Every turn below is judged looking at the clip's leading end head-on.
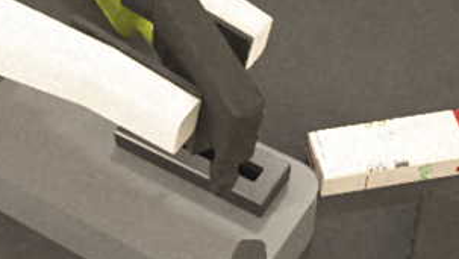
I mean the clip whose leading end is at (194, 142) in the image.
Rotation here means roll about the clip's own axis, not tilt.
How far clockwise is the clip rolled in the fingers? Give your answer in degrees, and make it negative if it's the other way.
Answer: -30

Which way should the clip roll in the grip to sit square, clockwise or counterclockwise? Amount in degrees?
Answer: 30 degrees clockwise
